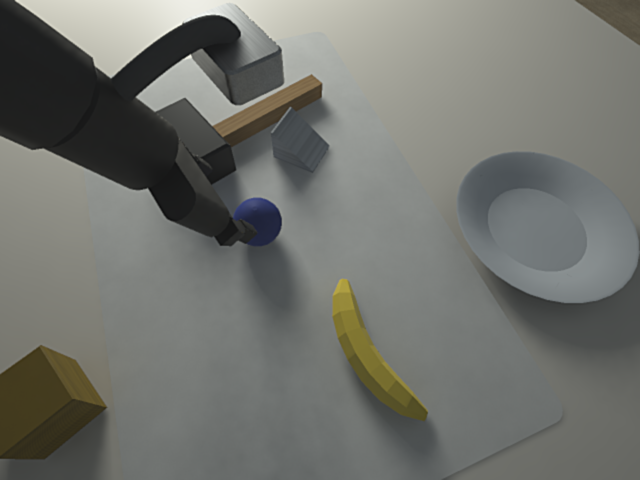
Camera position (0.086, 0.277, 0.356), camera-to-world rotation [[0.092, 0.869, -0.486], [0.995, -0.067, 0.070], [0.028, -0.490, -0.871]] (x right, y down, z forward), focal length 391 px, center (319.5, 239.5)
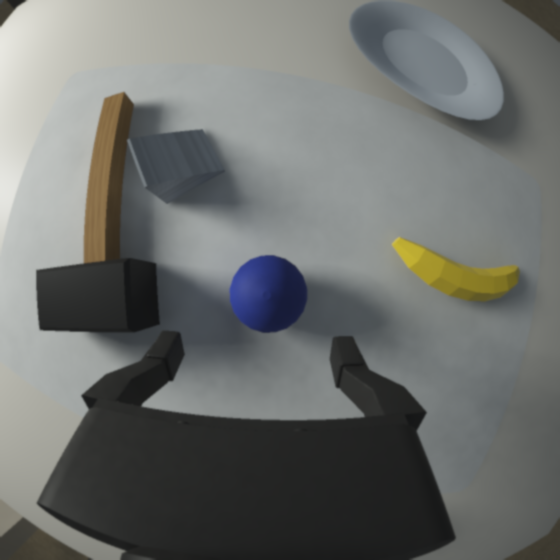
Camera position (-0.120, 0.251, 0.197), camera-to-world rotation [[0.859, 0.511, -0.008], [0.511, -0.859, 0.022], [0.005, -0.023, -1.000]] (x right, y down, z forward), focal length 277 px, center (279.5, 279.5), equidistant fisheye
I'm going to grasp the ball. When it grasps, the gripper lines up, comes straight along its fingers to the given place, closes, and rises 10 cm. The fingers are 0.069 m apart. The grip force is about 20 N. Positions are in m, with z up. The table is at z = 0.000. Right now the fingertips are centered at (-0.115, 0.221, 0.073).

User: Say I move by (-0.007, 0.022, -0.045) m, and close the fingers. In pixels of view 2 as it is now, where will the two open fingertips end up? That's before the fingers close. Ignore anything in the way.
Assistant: (214, 293) and (326, 295)

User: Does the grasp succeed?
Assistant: Yes.
